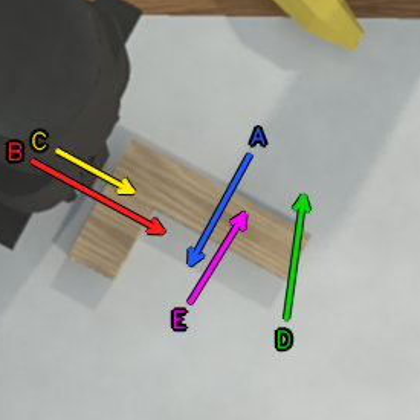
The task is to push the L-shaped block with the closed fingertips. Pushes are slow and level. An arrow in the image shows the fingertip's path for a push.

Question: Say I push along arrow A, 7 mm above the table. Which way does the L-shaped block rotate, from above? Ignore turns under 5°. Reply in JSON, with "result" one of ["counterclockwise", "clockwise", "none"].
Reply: {"result": "clockwise"}
